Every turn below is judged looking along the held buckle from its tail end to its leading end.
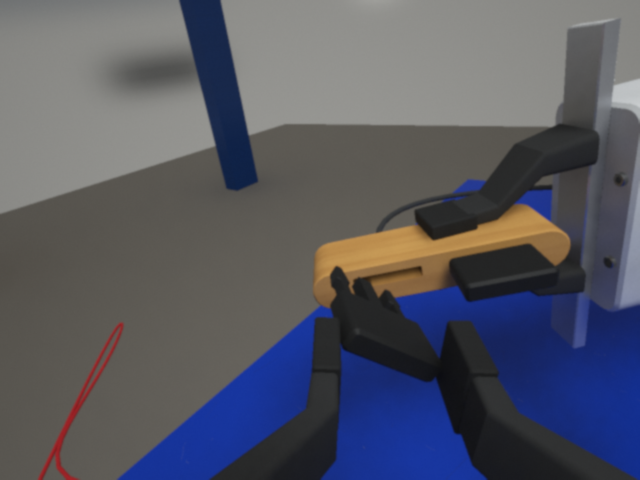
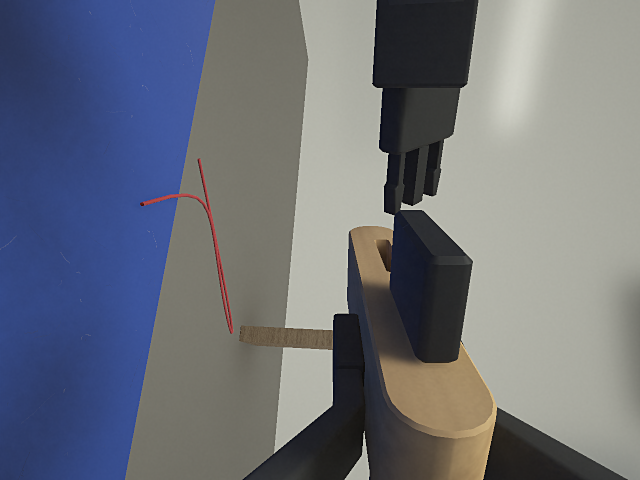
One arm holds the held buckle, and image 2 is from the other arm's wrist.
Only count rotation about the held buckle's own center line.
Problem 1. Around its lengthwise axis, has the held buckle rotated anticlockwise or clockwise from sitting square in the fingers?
clockwise
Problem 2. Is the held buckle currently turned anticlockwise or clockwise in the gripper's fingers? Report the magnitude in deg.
clockwise, 30°
